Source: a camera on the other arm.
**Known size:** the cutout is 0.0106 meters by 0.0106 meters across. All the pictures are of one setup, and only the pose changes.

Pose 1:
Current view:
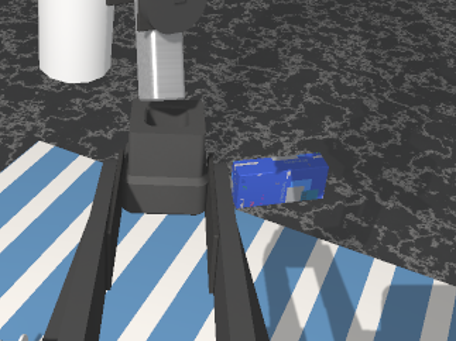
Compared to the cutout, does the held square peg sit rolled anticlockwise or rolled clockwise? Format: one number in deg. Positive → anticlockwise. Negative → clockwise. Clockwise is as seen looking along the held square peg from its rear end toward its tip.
30
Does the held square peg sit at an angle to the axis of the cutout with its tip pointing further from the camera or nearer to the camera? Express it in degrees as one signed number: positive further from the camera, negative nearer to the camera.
-25
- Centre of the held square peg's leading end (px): [161, 100]
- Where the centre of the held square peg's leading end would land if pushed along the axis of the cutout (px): [161, 117]

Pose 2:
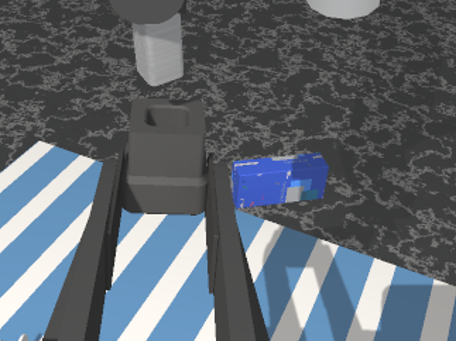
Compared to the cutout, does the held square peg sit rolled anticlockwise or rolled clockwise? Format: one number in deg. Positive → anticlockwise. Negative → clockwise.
27
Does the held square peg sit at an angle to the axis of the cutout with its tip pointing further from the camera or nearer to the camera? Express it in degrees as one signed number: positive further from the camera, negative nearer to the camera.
11
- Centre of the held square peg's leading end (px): [160, 73]
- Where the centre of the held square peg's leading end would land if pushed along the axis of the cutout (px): [158, 118]

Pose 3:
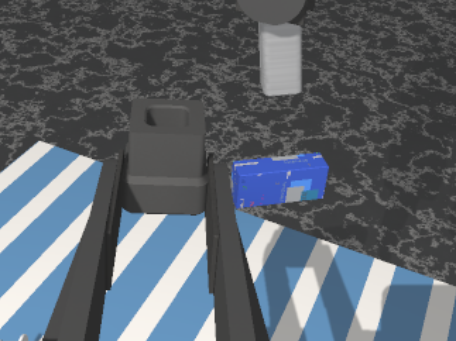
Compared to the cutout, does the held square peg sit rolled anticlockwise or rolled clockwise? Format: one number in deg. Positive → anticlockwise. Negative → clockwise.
0
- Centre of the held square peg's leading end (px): [280, 88]
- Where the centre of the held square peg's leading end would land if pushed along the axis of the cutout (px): [276, 119]

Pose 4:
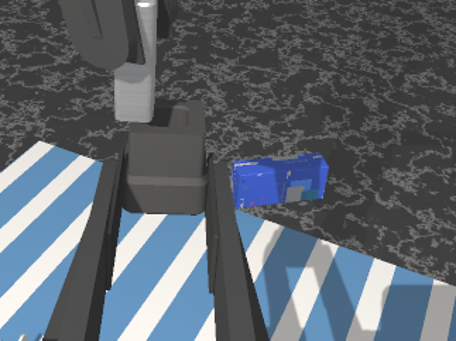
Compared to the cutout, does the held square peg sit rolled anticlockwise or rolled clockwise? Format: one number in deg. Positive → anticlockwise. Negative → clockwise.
-2
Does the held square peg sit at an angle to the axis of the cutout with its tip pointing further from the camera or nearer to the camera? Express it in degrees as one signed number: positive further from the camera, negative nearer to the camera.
17
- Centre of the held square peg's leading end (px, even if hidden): [135, 110]
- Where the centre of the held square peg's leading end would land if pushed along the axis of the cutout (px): [134, 114]

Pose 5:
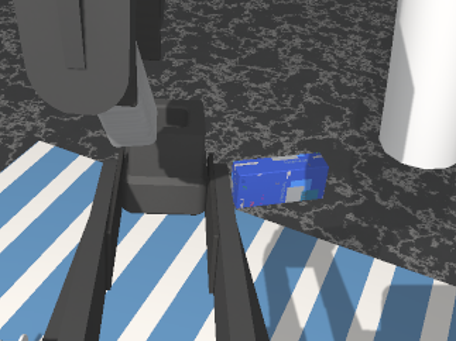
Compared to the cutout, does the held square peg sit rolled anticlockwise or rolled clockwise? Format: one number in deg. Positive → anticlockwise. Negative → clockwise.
-1
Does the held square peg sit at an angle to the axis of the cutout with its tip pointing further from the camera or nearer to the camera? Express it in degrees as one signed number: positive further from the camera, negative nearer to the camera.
32
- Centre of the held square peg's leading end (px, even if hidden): [134, 126]
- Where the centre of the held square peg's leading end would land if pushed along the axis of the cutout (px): [133, 187]

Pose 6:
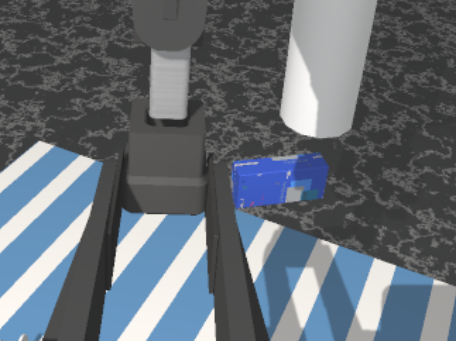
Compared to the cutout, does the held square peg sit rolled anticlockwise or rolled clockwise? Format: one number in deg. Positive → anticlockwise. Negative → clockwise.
0
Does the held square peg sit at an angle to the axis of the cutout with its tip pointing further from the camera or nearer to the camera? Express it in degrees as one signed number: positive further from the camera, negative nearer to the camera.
0
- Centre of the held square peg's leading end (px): [167, 111]
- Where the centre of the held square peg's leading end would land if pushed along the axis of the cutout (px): [167, 115]

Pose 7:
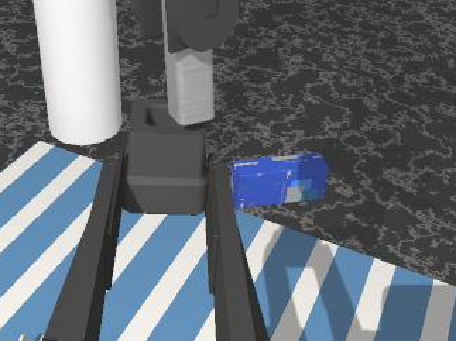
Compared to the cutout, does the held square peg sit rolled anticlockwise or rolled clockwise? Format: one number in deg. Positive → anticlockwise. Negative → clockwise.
21
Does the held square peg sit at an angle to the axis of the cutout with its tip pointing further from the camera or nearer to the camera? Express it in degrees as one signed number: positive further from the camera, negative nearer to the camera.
-1
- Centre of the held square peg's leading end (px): [191, 116]
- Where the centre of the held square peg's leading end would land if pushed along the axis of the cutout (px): [190, 127]
